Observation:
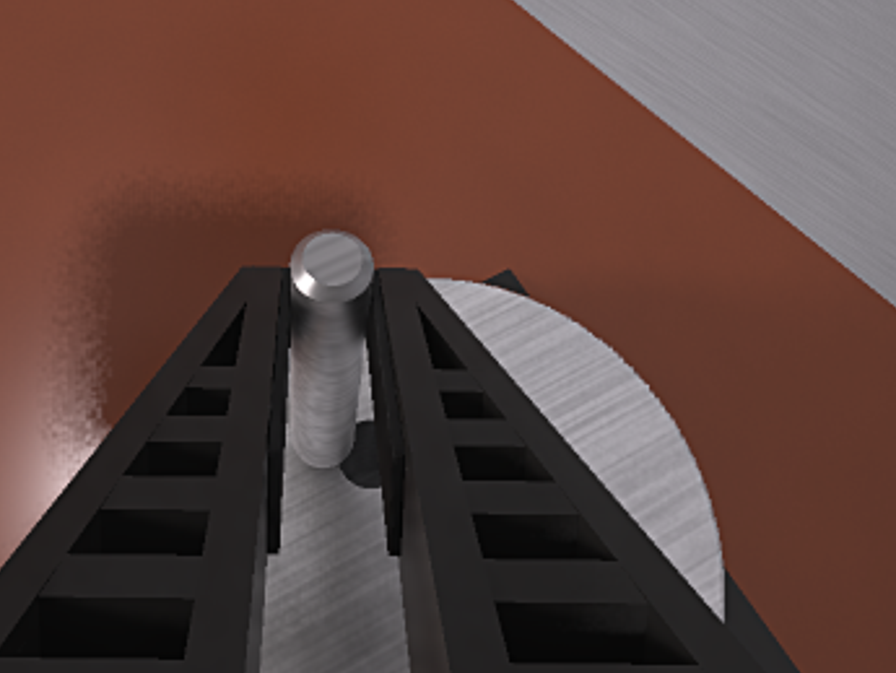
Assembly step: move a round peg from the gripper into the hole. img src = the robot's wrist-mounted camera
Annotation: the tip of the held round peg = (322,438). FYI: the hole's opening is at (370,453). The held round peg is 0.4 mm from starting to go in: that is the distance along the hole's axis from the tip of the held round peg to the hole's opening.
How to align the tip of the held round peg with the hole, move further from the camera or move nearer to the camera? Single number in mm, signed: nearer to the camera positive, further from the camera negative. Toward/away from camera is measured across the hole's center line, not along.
2.6
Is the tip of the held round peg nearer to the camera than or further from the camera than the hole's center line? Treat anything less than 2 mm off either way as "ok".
further
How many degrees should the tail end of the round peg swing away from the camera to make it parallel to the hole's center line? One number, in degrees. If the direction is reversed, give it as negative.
1
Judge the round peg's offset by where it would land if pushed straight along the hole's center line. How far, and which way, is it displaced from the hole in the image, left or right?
6.6 mm left
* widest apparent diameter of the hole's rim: 69 px
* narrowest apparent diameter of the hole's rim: 67 px
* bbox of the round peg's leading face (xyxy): [300, 416, 344, 461]
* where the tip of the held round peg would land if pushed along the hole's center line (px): (322,440)
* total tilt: 5 deg
